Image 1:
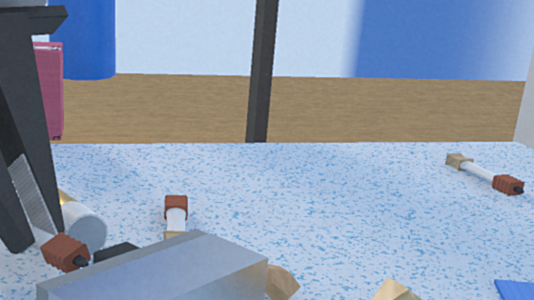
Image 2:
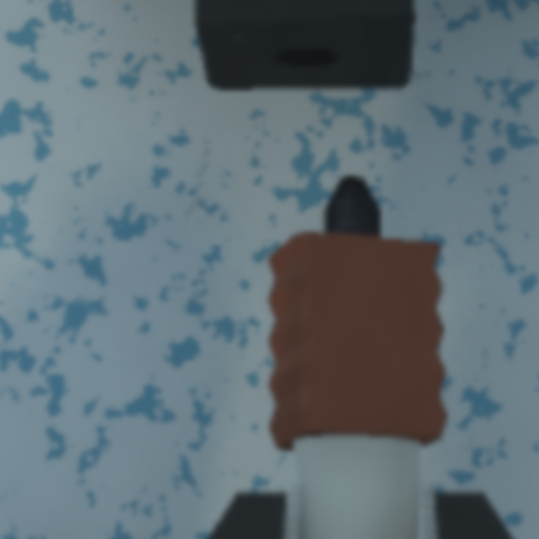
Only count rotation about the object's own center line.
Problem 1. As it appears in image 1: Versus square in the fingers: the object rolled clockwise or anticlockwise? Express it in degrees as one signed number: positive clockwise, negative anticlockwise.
-20
